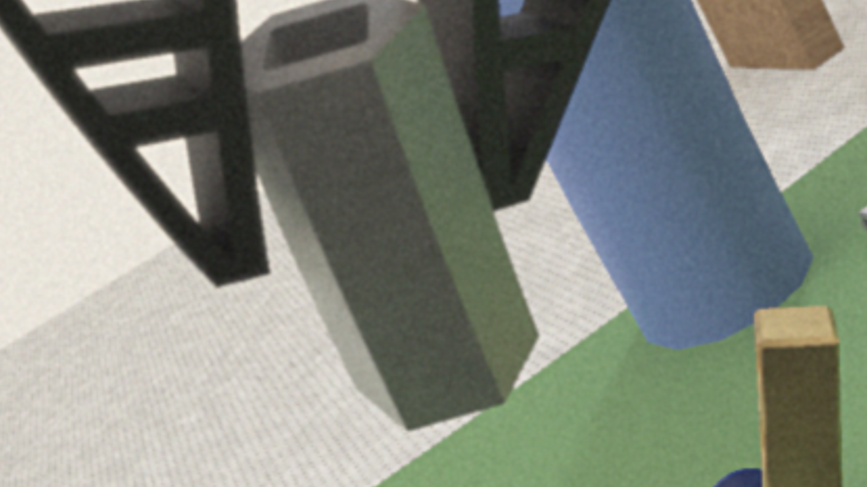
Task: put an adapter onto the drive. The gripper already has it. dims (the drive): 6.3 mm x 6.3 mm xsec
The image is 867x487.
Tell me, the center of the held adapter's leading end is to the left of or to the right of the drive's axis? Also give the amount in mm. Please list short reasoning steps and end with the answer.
Leading end at (448, 366), drive at (795, 322)
Gap along the axis ≈ 1.9 mm
Pushed straight on, it lands at (452, 390)
Its miss has a component of 350.0 px to the left
Scale that way ≈ 13.41 px/mm
Offset = 350.0 / 13.41 = 26.1 mm
Answer: 26.1 mm left

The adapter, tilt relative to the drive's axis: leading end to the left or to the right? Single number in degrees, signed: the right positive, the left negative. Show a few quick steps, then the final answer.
Leading end at (448, 366)
20 mm back along its center line: (351, 130)
If it were straight, that would be at (415, 98)
The difference has a component of 54.6 px to the left
At about 14.89 px/mm, that's 54.6 / 14.89 = 3.7 mm
Its tail end leans asin(3.7 / 20) = 11° that way, so its leading end points to the right
Answer: +11

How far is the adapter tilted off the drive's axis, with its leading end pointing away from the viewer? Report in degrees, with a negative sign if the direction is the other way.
+13

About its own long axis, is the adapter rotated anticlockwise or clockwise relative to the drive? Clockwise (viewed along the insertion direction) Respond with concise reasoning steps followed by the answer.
Across its leading end, its midline runs from (363, 391) to (535, 340)
Matched to the drive, that would run from (365, 376) to (536, 355)
So it's rolled about 14° anticlockwise
Answer: anticlockwise

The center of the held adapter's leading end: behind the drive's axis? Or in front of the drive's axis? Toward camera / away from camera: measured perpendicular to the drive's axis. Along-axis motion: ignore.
in front

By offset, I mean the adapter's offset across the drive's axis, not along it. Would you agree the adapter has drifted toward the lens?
Yes
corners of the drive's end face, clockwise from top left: (759, 309), (826, 305), (833, 335), (762, 339)
